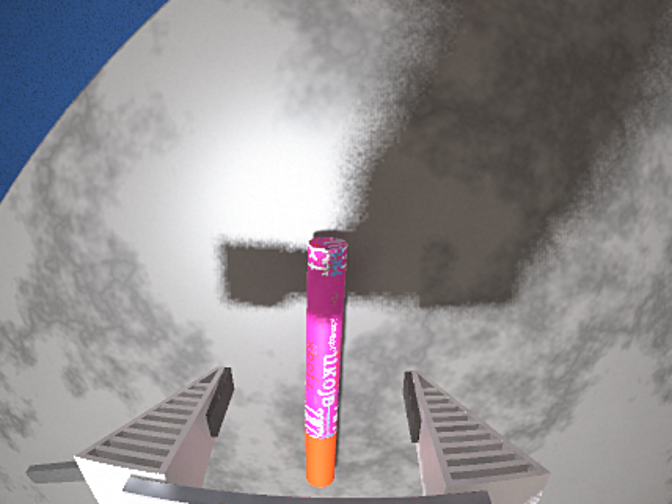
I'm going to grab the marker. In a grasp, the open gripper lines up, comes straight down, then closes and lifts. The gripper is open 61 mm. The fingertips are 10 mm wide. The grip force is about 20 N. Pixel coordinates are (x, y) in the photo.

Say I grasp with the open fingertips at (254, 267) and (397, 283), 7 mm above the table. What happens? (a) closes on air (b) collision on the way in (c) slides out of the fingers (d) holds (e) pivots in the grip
d
